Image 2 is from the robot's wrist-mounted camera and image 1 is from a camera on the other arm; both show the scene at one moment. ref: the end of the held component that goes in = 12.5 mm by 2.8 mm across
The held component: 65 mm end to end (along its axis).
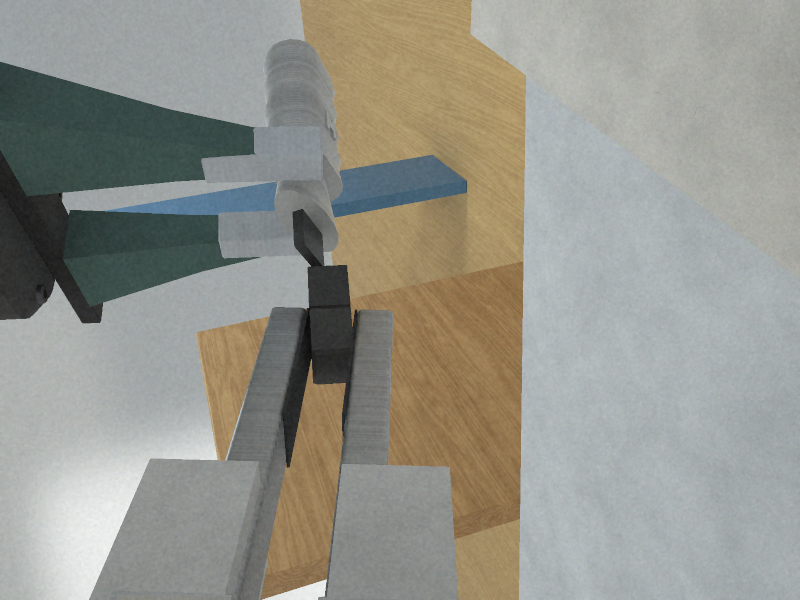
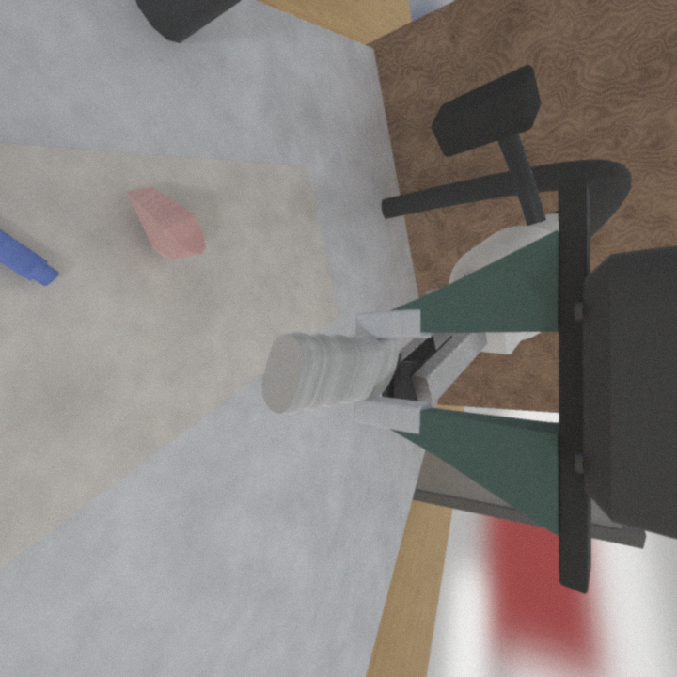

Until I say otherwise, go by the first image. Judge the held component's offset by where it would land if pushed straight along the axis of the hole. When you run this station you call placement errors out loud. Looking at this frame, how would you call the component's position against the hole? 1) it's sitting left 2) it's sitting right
1
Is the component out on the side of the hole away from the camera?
No
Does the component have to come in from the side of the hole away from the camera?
No
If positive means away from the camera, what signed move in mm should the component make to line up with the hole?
+9 mm
